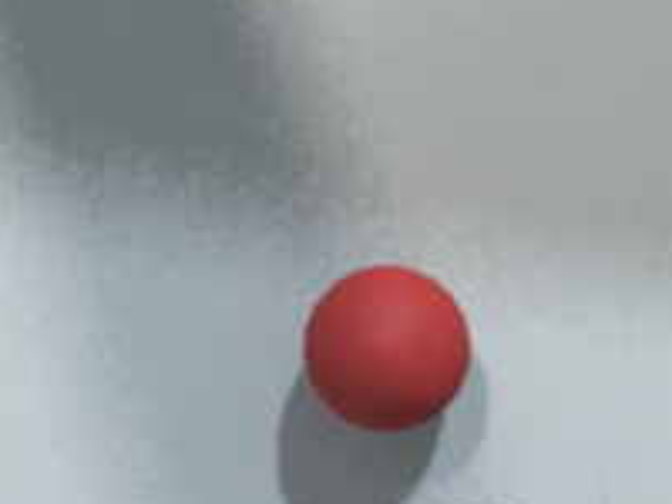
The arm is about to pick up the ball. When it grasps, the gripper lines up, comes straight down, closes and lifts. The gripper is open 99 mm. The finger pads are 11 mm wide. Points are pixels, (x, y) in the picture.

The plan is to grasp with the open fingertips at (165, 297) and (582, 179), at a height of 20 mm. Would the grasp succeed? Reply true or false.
false
